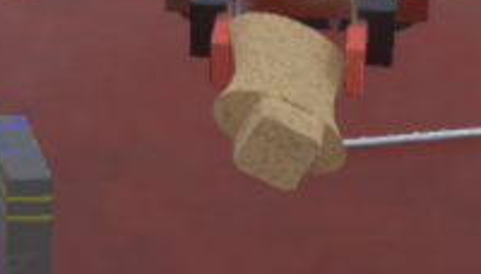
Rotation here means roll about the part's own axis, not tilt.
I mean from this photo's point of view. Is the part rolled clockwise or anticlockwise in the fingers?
Clockwise
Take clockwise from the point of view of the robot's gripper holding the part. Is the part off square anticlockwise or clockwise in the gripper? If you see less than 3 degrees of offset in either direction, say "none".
Anticlockwise
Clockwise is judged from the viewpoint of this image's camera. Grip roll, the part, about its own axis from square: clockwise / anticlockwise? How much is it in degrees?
Clockwise, 26 degrees
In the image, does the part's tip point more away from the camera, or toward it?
Toward
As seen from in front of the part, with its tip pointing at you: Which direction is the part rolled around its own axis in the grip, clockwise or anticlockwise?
Clockwise
